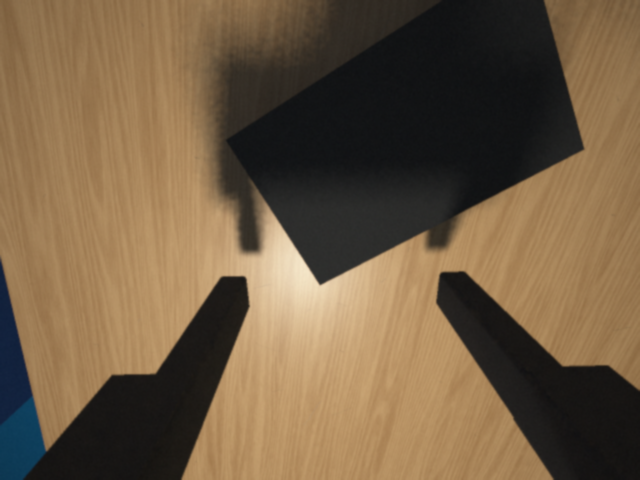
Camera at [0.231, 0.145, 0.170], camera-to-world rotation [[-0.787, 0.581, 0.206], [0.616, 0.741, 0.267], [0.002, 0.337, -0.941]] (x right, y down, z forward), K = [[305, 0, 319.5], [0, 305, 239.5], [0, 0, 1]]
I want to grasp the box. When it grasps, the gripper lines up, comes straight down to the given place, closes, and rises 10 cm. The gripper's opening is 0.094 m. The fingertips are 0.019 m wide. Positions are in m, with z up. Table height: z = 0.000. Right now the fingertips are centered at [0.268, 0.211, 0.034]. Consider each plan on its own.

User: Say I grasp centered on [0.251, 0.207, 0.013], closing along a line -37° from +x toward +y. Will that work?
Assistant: No

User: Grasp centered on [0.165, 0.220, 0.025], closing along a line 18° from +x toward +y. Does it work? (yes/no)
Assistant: no
